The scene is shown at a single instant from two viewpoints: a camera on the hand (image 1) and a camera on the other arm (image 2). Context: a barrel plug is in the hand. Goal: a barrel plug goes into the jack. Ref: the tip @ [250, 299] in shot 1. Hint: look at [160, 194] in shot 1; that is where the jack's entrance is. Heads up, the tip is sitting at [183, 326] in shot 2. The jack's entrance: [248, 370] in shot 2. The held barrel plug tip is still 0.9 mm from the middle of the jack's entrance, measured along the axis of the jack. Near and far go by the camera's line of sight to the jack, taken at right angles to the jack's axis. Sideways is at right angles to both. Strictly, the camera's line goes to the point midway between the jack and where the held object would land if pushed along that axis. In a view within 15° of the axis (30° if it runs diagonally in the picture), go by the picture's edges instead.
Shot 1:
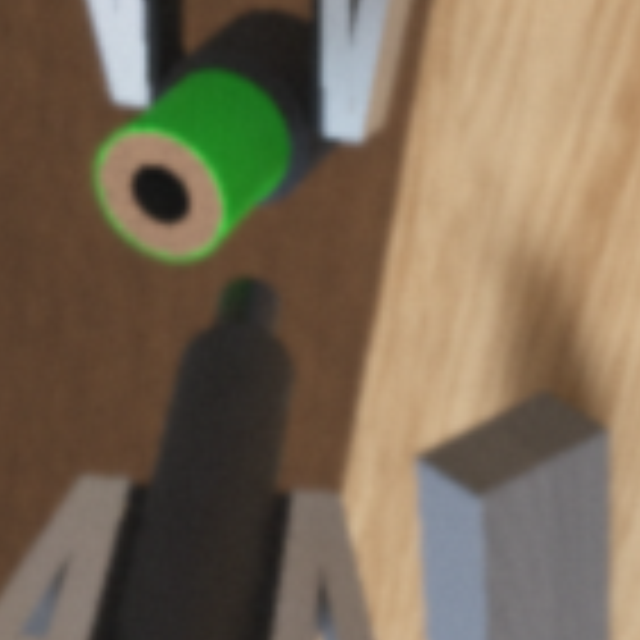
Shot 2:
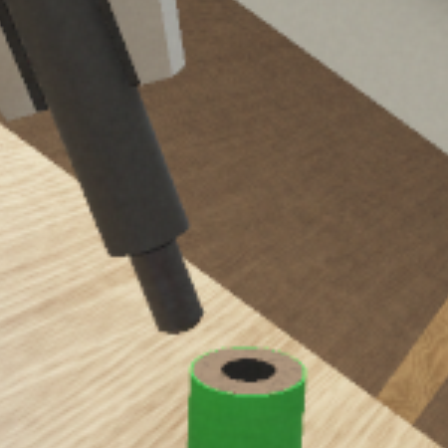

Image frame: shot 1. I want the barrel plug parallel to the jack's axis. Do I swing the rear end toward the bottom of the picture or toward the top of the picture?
Up
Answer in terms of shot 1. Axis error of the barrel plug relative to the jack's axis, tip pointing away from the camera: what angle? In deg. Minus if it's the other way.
15
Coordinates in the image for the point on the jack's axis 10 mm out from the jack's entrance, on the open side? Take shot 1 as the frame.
[98, 250]
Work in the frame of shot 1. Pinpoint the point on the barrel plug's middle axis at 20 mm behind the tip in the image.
[223, 437]
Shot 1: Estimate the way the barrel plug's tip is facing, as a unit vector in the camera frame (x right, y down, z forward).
[-0.03, -0.49, 0.87]
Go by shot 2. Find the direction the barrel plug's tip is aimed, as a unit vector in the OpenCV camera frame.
[0.27, 0.90, 0.35]
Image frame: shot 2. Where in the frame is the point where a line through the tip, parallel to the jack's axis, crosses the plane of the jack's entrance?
[183, 333]
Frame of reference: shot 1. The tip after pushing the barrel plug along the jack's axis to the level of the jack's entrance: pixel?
[255, 294]
